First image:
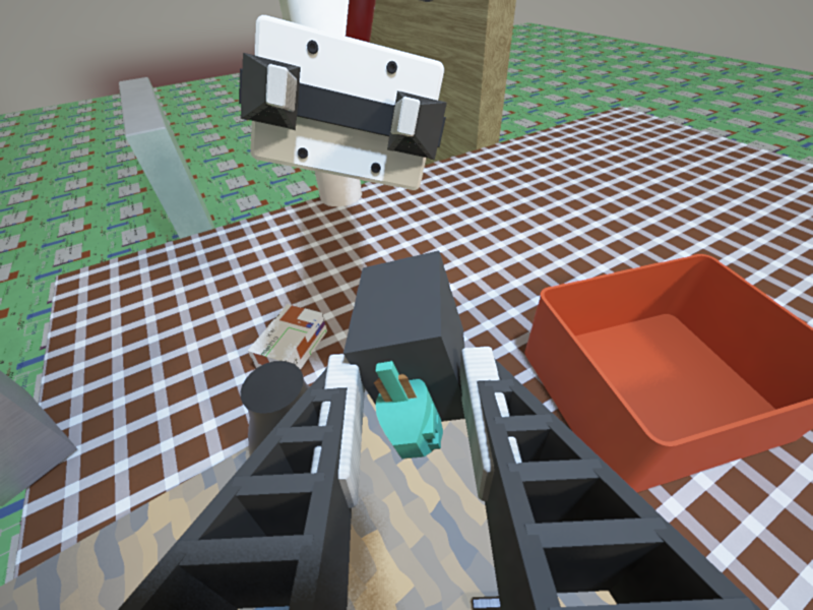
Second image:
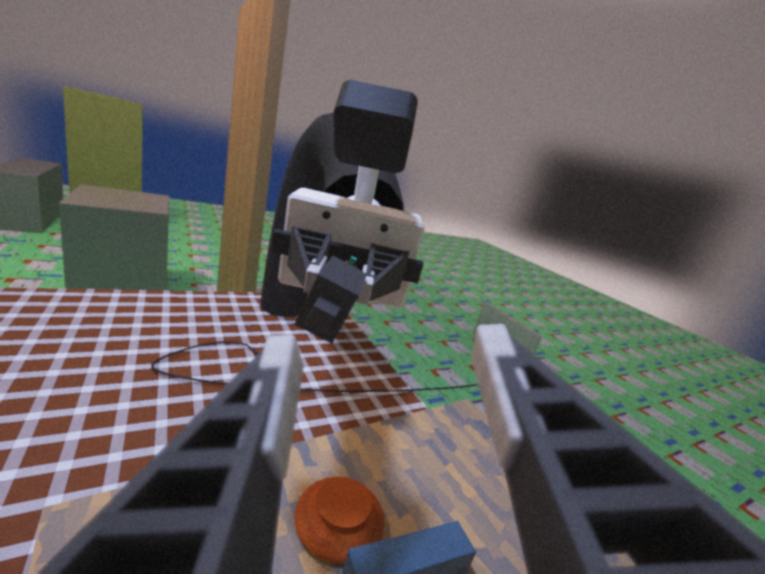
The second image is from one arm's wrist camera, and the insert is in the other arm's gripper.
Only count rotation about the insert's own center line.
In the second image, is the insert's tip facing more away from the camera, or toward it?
toward

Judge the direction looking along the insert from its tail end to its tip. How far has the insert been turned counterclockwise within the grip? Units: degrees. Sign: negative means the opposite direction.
15.1
